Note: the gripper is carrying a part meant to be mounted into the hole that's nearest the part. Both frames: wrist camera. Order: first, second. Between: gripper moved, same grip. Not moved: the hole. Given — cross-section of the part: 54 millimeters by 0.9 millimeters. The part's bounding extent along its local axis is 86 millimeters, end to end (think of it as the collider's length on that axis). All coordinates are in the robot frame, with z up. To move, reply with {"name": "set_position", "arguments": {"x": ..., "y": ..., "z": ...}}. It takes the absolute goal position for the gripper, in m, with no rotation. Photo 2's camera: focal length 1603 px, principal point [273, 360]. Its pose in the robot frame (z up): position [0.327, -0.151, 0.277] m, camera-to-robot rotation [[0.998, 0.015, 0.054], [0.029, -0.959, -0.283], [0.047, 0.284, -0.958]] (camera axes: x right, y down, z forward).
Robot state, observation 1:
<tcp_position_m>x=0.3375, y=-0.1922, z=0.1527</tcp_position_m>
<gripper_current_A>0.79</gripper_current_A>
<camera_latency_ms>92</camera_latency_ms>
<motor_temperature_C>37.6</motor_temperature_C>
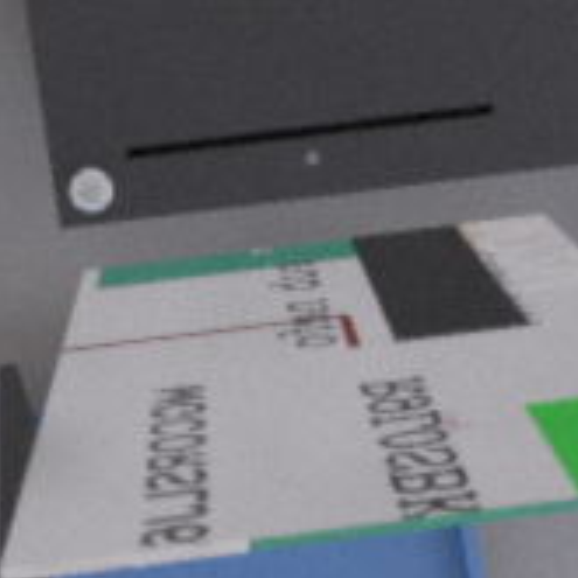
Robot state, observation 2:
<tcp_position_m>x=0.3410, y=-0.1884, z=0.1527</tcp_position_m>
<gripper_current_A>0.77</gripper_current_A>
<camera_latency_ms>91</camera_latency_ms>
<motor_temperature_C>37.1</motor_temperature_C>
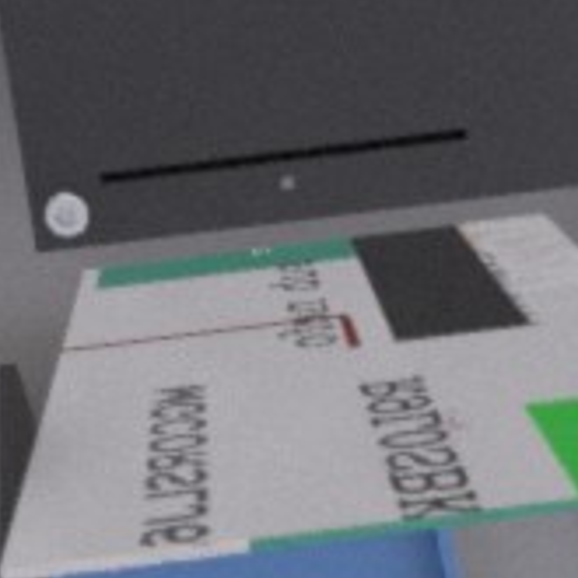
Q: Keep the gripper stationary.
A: {"name": "set_position", "arguments": {"x": 0.3410, "y": -0.1884, "z": 0.1527}}
